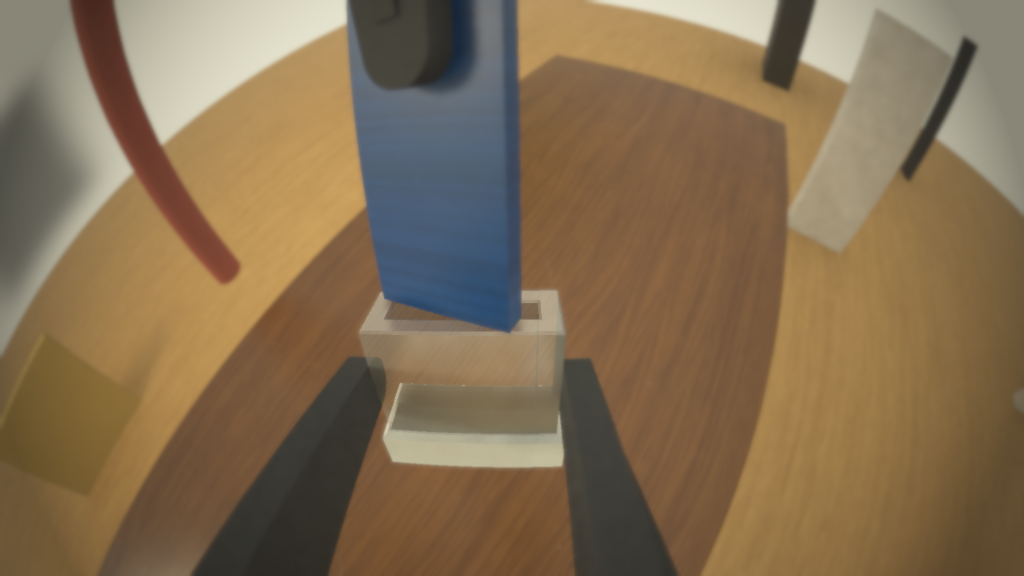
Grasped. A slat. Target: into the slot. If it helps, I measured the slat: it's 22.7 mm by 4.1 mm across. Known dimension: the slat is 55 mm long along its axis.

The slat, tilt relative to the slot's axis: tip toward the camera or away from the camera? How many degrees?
0°

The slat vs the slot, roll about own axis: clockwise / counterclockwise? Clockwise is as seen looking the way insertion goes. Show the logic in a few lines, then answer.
Across its tip, its midline runs from [392, 293] to [515, 326]
Matched to the slot, that would run from [379, 308] to [522, 308]
So it's rolled about 24° clockwise
Final answer: clockwise

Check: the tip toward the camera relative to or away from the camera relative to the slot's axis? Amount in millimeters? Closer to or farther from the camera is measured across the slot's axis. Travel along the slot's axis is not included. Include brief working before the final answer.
Tip at [448, 308], slot at [462, 309]
Gap along the axis ≈ 0.2 mm
Pushed straight in, it lands at [448, 309]
Its miss has a component of 1.6 px away from the camera
Scale that way ≈ 3.6 px/mm
Offset = 1.6 / 3.6 = 0.4 mm
Final answer: away, 0.4 mm
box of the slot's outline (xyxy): [386, 300, 539, 318]
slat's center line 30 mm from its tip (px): [428, 104]
